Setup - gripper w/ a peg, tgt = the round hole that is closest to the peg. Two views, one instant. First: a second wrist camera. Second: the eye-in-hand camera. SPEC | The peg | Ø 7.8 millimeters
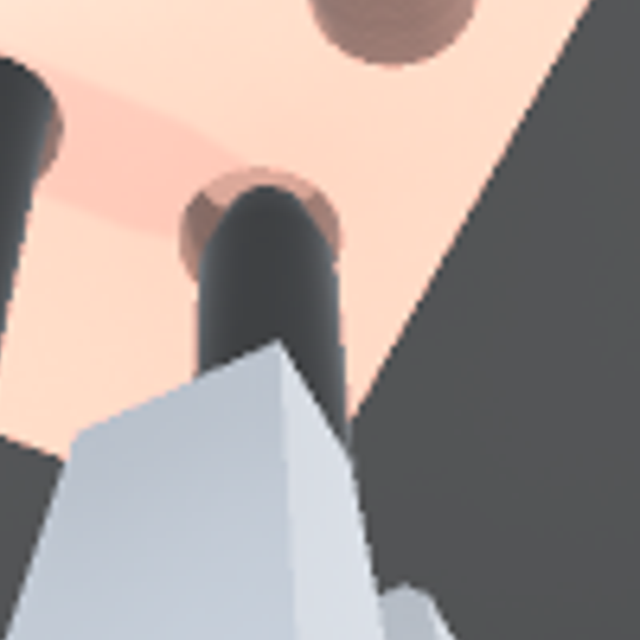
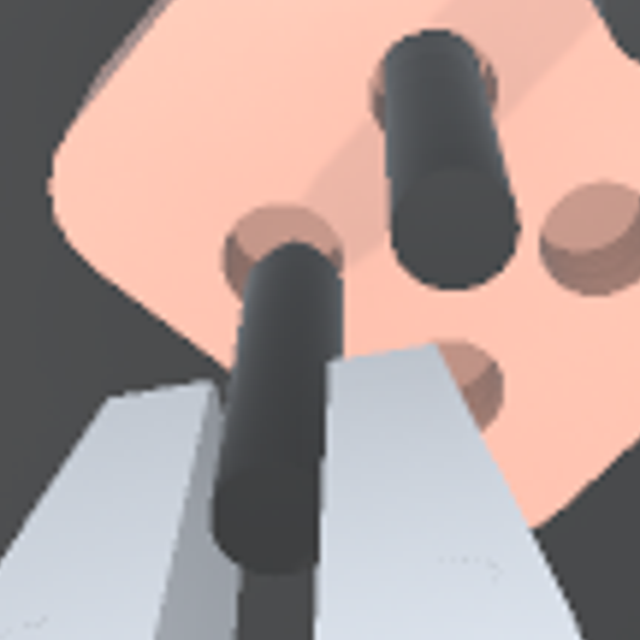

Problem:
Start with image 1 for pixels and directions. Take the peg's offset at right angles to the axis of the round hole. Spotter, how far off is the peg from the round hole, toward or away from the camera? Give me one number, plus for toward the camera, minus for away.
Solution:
+1.3 mm
